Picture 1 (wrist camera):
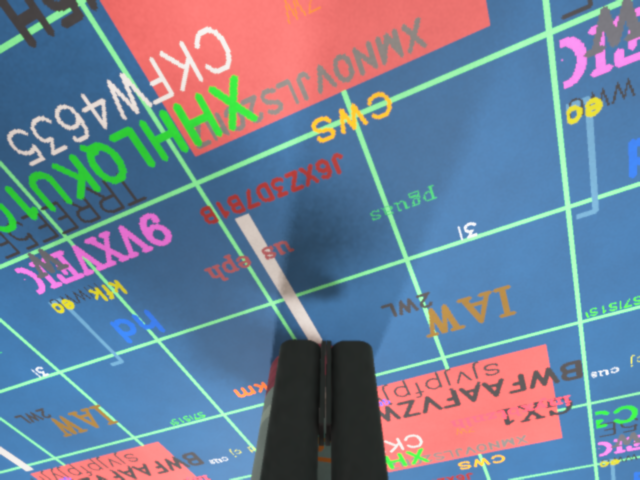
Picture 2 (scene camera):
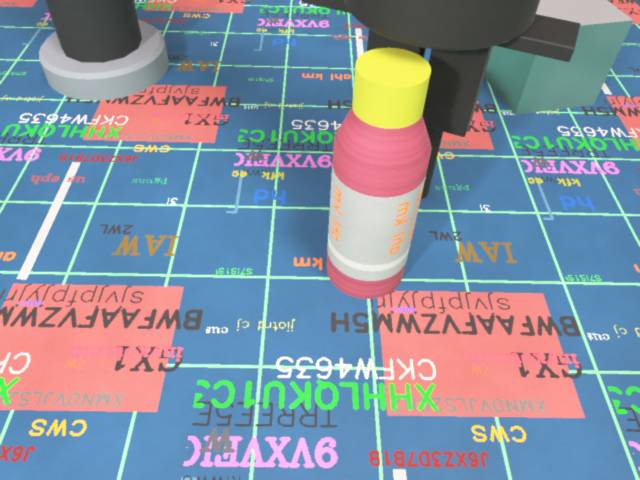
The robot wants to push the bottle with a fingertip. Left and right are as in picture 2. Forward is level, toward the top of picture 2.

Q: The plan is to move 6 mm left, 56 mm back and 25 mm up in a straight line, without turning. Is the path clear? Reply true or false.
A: false
